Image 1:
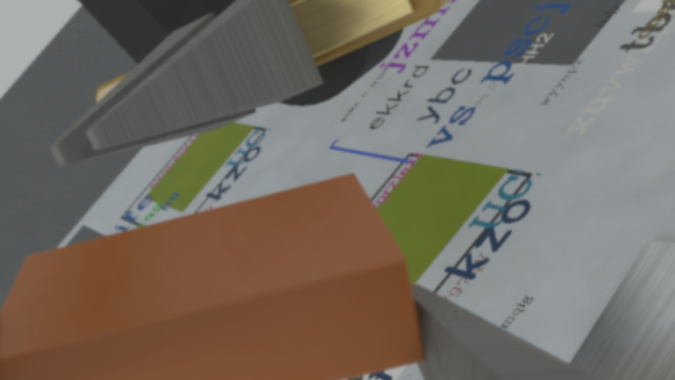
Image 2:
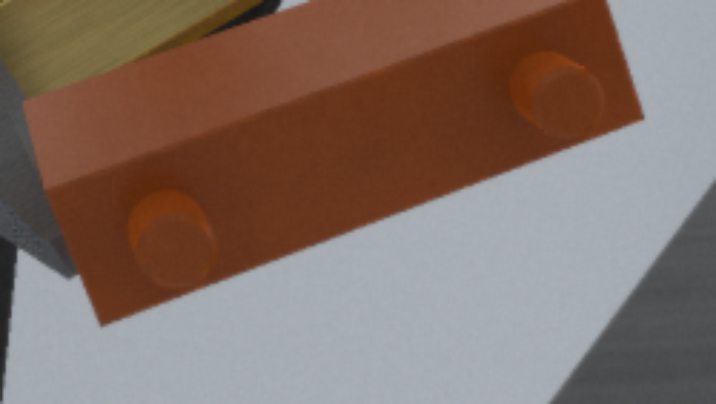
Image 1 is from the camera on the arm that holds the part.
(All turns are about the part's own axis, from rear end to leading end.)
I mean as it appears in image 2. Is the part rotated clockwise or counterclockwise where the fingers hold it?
clockwise
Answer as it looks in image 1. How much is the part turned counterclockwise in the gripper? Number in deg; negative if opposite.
11
